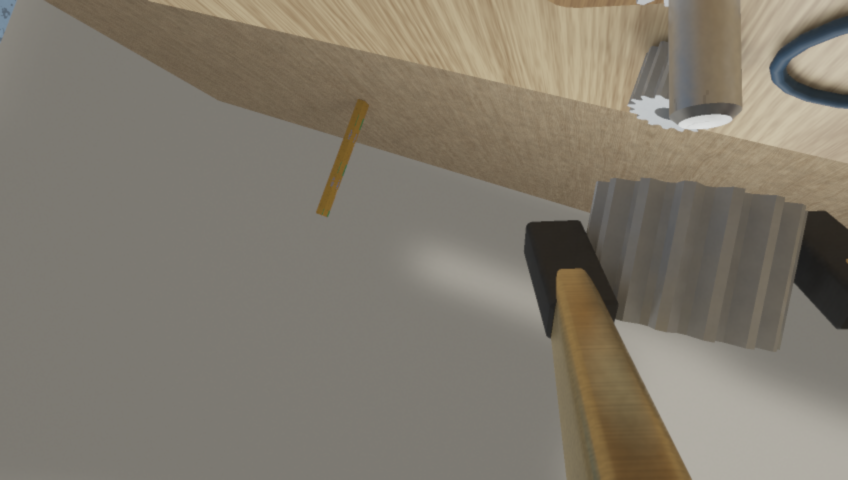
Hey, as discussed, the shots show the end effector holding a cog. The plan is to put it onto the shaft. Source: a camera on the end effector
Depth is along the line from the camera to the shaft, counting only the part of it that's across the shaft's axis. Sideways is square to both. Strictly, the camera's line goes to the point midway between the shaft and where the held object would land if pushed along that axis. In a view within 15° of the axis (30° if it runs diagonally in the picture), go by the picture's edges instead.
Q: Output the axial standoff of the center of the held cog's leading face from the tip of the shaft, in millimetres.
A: 12.6
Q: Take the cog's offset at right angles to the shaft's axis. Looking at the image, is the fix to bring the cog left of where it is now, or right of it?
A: The fix is to bring it right.
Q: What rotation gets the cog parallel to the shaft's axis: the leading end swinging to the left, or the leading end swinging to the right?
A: left
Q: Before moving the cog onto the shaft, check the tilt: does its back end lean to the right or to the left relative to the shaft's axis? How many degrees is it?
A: 10.5° left
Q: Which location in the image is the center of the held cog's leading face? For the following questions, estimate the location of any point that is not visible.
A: [692, 197]
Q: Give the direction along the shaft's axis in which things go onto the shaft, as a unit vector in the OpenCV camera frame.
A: [0.03, -1.00, 0.07]
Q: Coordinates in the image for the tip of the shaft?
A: [704, 122]
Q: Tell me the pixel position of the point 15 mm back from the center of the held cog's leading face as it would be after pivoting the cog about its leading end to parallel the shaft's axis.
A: [693, 289]
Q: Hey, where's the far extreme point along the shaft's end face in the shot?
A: [704, 128]
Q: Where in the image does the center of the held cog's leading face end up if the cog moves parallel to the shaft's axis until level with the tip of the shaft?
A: [691, 122]
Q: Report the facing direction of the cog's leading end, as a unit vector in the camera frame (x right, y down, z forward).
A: [0.19, -0.98, -0.02]
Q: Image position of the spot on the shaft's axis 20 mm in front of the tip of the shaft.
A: [706, 243]
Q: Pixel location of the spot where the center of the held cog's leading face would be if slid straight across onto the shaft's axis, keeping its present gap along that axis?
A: [705, 197]
